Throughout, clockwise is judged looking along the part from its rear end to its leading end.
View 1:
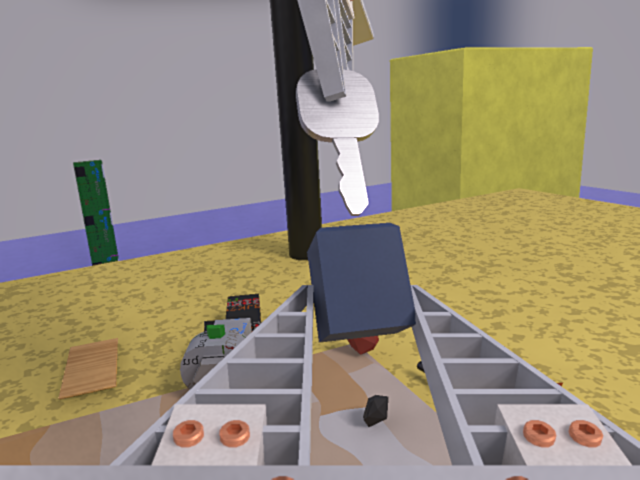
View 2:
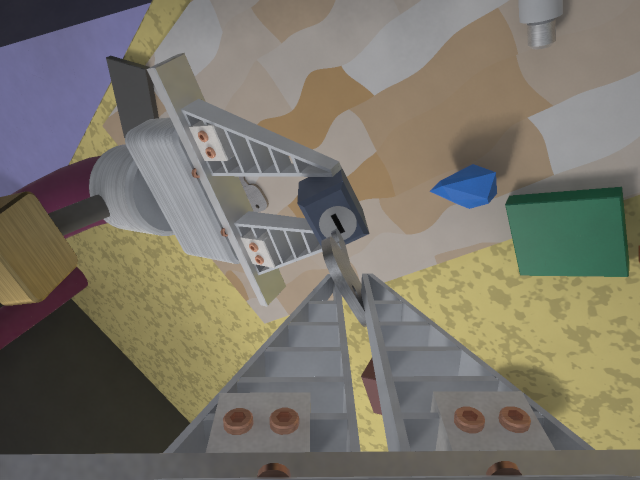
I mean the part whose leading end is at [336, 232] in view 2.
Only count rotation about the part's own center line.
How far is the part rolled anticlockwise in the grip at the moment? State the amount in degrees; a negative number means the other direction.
30
